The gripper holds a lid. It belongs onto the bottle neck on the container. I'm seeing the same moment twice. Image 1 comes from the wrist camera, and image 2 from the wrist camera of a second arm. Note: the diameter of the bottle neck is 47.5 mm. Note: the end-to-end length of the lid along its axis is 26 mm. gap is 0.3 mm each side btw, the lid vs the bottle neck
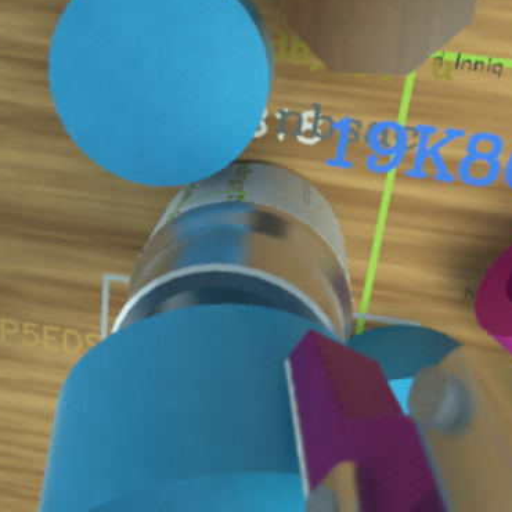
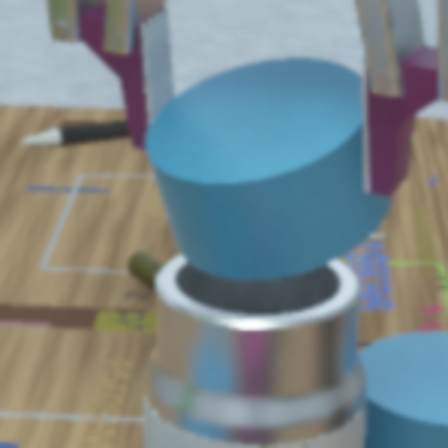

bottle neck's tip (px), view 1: [224, 376]
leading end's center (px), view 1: [214, 414]
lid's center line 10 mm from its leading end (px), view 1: [219, 471]
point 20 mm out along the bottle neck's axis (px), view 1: [209, 451]
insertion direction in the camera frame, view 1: [0.13, -0.31, 0.94]
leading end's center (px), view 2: [282, 211]
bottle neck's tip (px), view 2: [258, 279]
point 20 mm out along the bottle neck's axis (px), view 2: [260, 198]
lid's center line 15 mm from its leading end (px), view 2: [267, 156]
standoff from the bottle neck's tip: 17.2 mm
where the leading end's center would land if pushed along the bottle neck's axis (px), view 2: [280, 280]
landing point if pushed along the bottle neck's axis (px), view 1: [227, 354]
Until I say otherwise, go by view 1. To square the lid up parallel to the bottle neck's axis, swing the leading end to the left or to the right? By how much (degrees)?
14° right
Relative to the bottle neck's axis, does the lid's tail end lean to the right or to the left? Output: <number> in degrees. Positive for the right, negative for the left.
14
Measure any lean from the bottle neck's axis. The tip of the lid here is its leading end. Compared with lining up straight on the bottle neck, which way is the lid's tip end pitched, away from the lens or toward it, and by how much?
Toward the lens, 13°
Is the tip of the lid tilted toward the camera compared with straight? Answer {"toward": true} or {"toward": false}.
{"toward": true}
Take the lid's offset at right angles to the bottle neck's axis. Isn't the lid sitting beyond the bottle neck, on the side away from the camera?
No
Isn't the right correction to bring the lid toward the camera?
No
